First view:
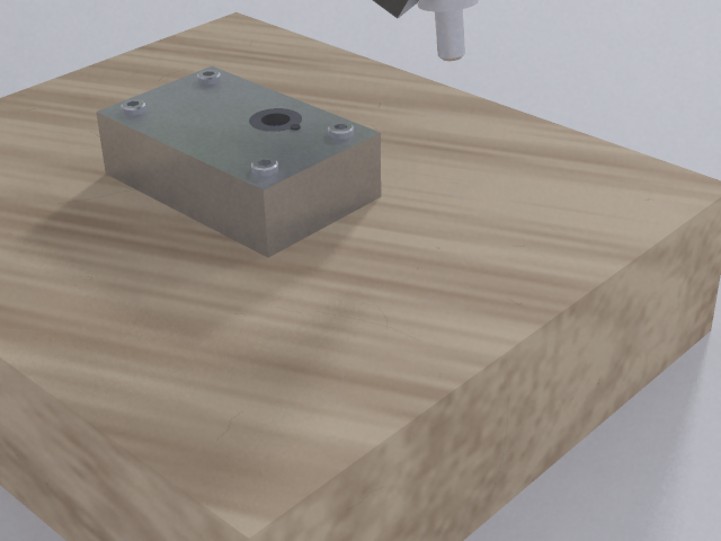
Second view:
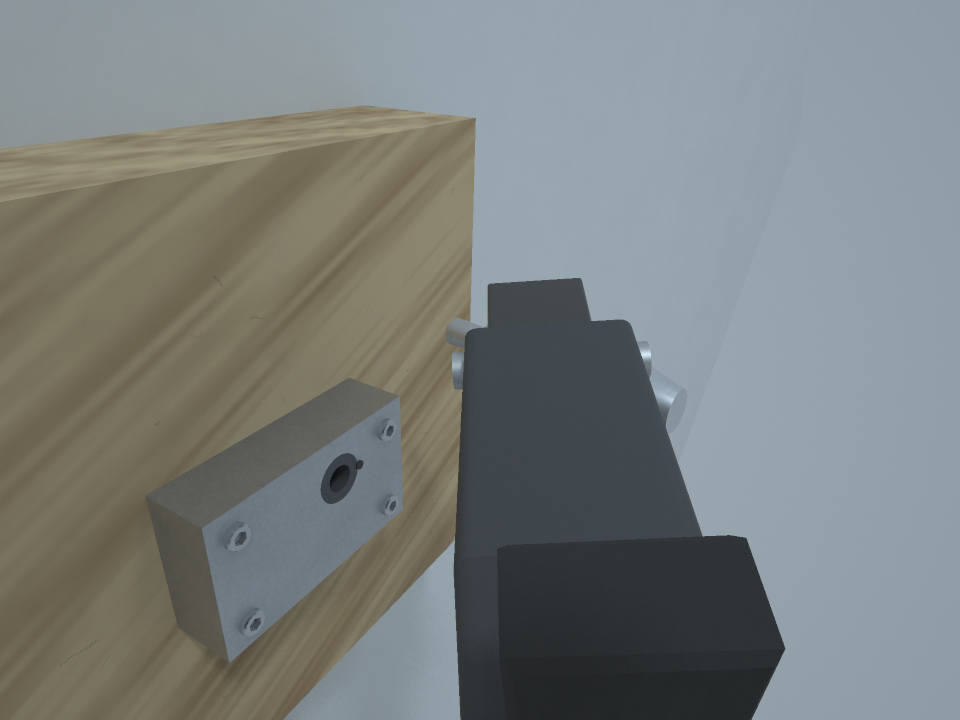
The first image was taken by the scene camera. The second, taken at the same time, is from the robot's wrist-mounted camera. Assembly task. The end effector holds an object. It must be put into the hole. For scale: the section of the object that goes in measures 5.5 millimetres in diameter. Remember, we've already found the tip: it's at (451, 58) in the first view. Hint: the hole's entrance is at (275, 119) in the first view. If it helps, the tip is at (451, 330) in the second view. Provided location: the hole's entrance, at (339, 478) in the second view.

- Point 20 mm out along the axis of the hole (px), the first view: (269, 24)
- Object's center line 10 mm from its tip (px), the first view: (448, 8)
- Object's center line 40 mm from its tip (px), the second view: (631, 395)
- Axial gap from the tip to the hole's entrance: 11.0 mm
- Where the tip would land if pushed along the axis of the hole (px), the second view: (408, 317)
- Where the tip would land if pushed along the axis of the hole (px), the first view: (450, 108)
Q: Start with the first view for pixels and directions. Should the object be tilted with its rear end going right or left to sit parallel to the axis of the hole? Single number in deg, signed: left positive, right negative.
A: -4.6
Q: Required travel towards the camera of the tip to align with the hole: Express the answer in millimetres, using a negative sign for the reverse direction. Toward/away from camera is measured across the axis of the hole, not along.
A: 3.4
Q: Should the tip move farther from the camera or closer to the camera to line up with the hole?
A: Closer
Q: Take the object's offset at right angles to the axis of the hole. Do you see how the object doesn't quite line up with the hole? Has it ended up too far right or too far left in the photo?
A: It's ended up too far right.
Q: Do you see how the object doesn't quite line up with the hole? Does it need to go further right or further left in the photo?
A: It needs to go further left.
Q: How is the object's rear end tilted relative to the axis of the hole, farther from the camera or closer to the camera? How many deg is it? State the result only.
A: Farther, 5.6°
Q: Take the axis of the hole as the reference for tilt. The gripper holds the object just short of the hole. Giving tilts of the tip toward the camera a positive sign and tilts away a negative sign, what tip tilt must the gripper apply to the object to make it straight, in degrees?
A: -5.6°
